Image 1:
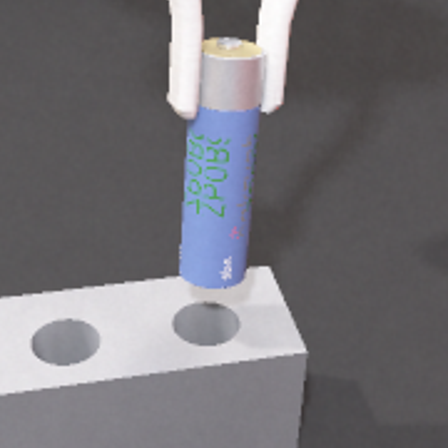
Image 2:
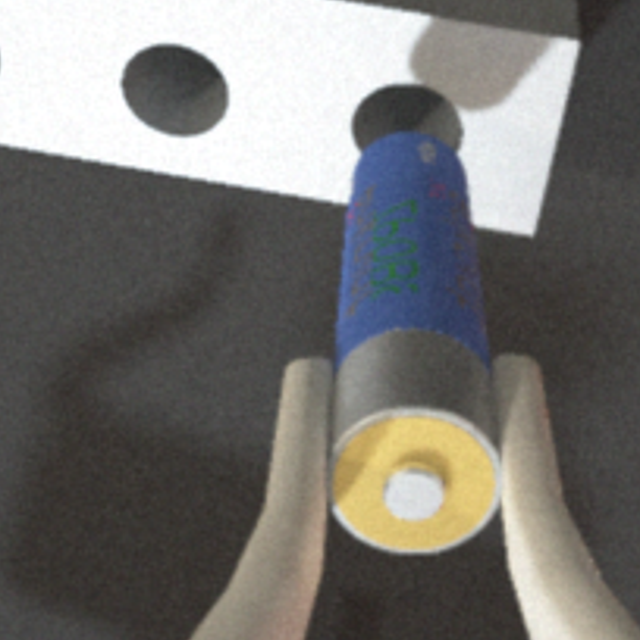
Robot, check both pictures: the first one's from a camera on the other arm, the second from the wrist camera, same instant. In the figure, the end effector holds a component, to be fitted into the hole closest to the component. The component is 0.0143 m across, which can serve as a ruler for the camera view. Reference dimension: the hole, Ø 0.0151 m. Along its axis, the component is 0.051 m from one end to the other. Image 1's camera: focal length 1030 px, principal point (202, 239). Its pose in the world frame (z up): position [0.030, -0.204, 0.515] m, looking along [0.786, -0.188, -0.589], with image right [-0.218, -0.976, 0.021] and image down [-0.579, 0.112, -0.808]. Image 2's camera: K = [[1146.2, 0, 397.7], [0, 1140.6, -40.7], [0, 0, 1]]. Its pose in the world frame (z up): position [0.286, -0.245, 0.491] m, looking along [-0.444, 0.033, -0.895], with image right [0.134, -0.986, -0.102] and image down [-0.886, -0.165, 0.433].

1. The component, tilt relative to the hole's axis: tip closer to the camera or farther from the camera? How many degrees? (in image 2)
Farther, 10°

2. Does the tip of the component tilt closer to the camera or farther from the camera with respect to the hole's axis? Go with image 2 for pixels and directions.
Farther

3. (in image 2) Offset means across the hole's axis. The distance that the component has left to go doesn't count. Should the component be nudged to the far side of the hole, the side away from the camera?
Yes

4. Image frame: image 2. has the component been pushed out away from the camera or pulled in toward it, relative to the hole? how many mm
pulled in toward the camera, 1.2 mm

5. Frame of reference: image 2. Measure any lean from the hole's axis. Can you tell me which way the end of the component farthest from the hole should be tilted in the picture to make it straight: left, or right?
Left

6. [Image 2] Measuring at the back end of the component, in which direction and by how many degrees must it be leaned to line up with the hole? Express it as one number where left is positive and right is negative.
+5°

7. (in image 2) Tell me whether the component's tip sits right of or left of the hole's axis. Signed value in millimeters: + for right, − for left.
1.4

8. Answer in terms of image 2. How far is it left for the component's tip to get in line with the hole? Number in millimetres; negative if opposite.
1.4
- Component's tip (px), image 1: (212, 274)
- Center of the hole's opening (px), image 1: (206, 323)
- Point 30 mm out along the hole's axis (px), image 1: (209, 212)
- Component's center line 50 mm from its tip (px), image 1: (229, 47)
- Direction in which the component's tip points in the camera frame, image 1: [-0.06, 0.90, 0.43]
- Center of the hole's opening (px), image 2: (406, 131)
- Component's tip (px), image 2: (409, 184)
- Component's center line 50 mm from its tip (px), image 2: (414, 485)
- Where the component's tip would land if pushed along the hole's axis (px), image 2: (418, 125)
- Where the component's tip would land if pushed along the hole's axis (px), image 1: (210, 319)
